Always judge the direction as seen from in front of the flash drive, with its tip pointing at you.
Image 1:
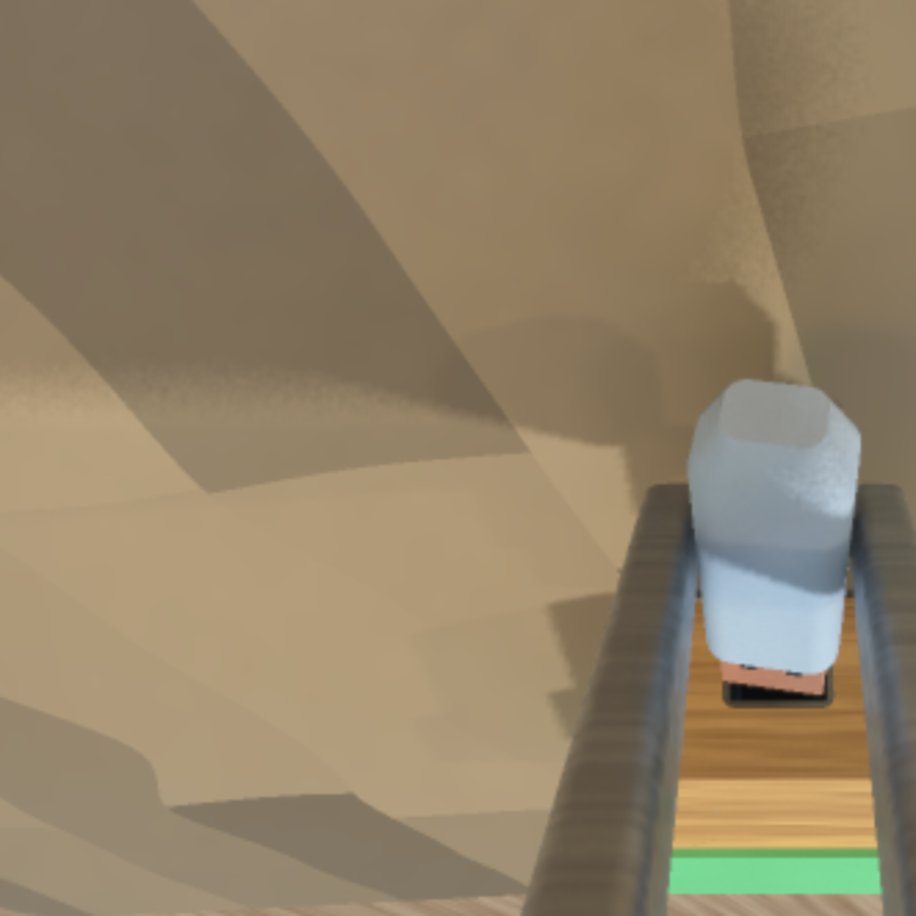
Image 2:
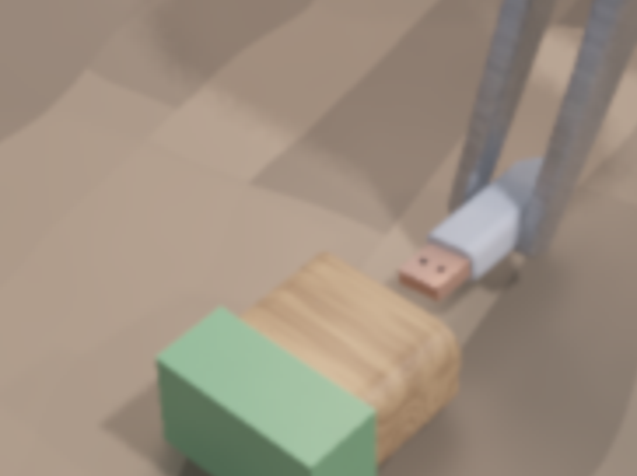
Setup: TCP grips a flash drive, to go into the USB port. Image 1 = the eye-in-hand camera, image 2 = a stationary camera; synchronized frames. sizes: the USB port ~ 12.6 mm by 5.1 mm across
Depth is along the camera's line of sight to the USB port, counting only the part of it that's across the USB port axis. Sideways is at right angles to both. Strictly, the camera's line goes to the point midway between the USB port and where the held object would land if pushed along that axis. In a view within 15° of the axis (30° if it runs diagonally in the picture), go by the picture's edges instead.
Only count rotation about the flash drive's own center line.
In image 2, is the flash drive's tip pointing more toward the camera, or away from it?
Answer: toward
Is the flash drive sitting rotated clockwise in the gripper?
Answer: no
